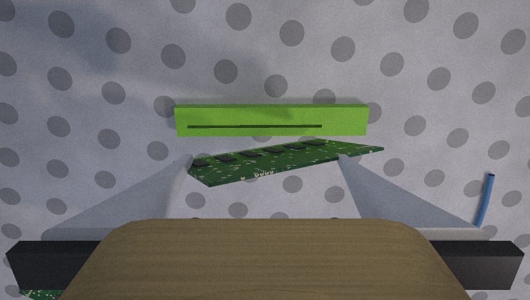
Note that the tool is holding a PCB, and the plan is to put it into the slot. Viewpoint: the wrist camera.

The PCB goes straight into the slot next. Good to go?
Not yet. Swing the PCB's rear end 28° left and 18° to the far side, pivoting on its leading end. Then push it straight in.

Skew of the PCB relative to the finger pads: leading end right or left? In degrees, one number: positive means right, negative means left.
-30
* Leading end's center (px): [253, 149]
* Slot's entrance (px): [254, 126]
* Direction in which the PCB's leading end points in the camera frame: [-0.50, -0.12, 0.86]
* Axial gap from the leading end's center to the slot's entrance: 40.3 mm
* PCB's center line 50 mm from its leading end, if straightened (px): [252, 195]
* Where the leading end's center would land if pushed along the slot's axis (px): [254, 126]
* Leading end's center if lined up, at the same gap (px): [253, 149]
